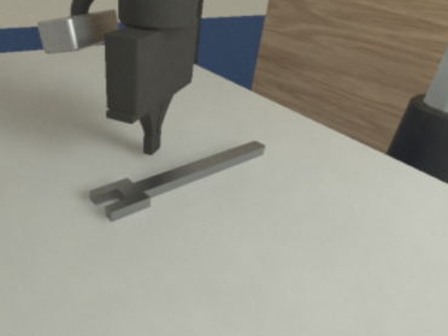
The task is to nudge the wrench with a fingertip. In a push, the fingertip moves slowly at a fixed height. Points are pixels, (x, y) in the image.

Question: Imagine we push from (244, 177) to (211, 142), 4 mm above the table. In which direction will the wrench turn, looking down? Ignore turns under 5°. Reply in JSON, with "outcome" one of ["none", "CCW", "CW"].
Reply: {"outcome": "CCW"}
